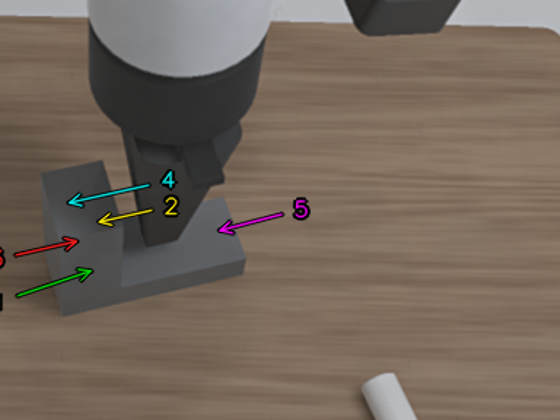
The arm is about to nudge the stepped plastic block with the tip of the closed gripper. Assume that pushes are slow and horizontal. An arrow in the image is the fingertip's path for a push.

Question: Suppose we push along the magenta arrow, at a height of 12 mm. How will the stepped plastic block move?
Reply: It slides along with almost no turn.

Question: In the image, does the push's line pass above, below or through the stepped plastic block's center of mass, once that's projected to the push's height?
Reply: Through it

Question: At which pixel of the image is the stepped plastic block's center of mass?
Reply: (112, 243)

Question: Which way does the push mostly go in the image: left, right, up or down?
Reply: left

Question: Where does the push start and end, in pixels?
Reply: From (282, 214) to (220, 230)
